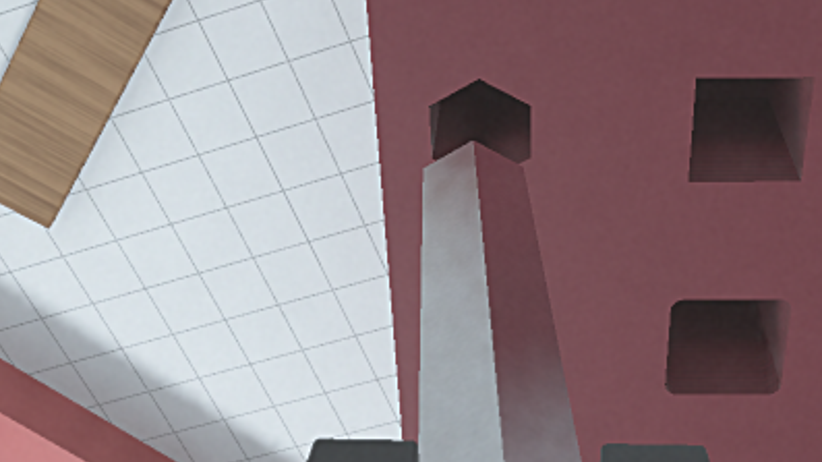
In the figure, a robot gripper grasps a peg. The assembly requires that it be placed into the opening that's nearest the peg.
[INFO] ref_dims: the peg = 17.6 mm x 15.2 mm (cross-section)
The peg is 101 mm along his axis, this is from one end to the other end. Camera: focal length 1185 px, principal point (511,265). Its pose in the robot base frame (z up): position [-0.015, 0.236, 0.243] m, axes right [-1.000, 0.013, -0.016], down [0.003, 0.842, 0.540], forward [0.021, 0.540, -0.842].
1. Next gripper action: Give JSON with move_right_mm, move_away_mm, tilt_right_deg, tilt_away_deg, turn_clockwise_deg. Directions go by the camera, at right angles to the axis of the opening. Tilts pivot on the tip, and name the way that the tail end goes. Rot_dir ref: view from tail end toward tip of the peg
{"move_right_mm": 0.3, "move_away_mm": 3.9, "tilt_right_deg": -4, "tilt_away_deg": 7, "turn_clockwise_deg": -1}
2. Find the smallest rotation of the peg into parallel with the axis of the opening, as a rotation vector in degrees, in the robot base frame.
[-7, 5, 0]
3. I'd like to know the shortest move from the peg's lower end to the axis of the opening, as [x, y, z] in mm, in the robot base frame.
[0.1, 4.0, 0.0]
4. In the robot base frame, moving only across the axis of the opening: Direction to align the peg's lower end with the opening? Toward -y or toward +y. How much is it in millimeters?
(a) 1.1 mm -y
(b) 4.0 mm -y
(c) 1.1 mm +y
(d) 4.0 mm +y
d
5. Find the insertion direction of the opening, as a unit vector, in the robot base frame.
[0.00, 0.00, -1.00]
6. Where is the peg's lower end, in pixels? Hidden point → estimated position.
(473,192)
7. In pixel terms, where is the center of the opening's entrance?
(480,132)
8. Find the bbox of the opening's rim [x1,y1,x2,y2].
[429, 82, 530, 180]
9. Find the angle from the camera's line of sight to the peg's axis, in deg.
22°
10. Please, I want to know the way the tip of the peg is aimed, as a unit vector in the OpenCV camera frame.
[-0.06, -0.43, 0.90]
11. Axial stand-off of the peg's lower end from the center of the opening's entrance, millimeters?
29.0 mm
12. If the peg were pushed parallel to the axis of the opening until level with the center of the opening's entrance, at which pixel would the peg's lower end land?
(480,111)
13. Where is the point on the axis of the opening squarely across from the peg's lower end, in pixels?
(473,215)
